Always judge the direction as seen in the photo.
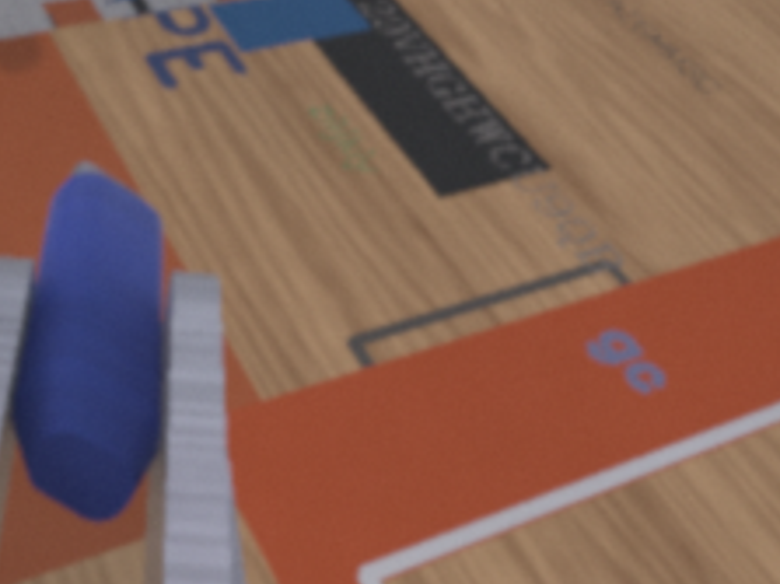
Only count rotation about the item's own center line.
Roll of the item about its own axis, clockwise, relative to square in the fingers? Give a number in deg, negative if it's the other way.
29
